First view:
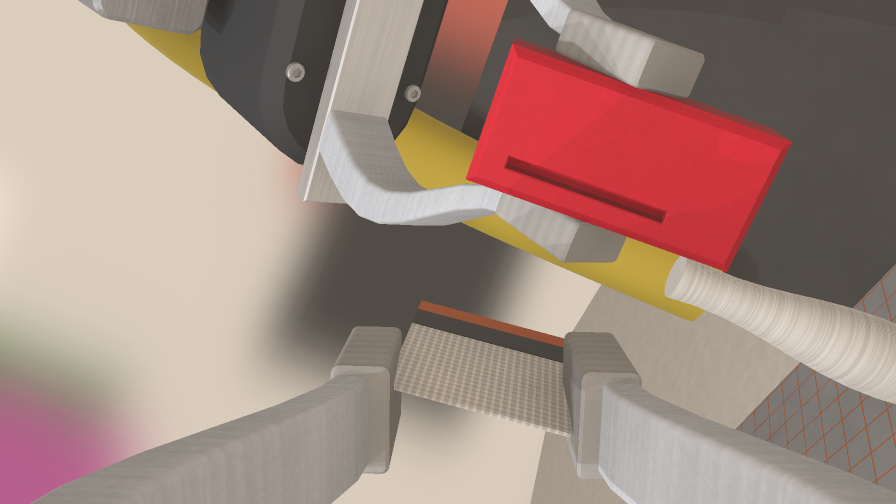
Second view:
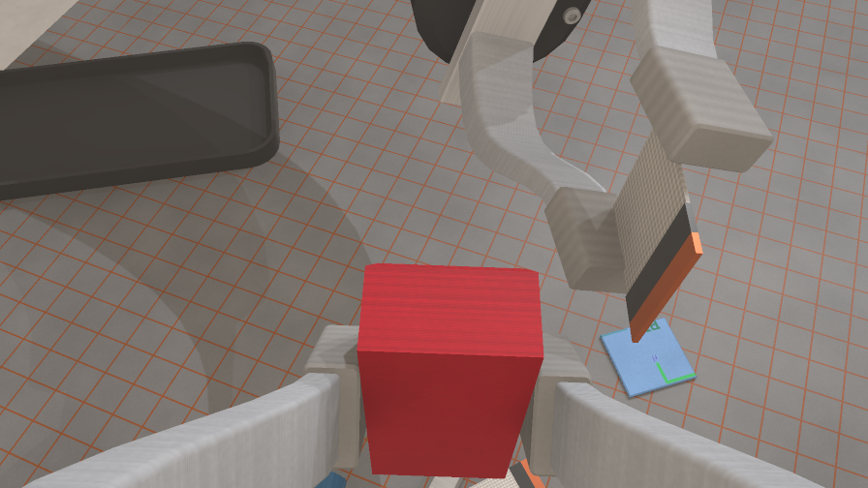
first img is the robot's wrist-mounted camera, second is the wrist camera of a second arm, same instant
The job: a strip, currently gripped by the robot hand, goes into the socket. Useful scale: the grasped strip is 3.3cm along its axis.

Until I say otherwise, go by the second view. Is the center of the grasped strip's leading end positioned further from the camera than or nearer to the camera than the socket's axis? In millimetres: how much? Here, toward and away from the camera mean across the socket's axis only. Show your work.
The second view: leading end at (664, 302), socket at (485, 330)
The first view: leading end at (494, 322), socket at (586, 190)
Let g be the gap along the axis, d the offset away from the second view's camera, and s the offset to the right in the second view
s ≈ 30.7 mm
In the second view it looks 4.6 mm out along the axis: 0.87 g - 0.48 d + 0.07 s = 4.6
In the first view it looks 22.5 mm out along the axis: 0.26 g + 0.65 d + 0.71 s = 22.5
Solving: g = 2.8 mm, d = 0.0 mm
So: 0.0 mm
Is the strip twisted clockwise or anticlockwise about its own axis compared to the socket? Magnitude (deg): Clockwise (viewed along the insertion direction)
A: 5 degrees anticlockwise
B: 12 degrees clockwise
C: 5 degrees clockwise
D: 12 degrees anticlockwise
A
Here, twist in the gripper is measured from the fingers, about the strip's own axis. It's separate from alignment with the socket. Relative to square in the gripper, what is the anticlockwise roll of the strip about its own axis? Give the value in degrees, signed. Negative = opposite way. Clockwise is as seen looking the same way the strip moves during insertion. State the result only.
-12
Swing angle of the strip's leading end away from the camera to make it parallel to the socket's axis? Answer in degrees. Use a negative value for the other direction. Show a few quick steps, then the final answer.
Leading end at (664, 302)
30 mm back along its center line: (640, 169)
If it were straight, that would be at (640, 169)
The difference has a component of 0.0 px further from the camera
At about 3.4 px/mm, that's 0.0 / 3.4 = 0.0 mm
Its tail end leans asin(0.0 / 30) = 0° that way
So: 0
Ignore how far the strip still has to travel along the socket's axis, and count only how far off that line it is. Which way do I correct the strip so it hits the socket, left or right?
left
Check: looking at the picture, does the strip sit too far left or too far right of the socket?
Too far right
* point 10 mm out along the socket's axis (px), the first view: (588, 205)
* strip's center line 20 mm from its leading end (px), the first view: (485, 371)
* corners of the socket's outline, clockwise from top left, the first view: (509, 156), (667, 212), (662, 223), (505, 168)
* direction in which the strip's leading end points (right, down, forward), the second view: [-0.03, 0.81, -0.58]
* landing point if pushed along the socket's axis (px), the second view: (666, 316)
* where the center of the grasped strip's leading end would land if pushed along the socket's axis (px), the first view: (495, 316)
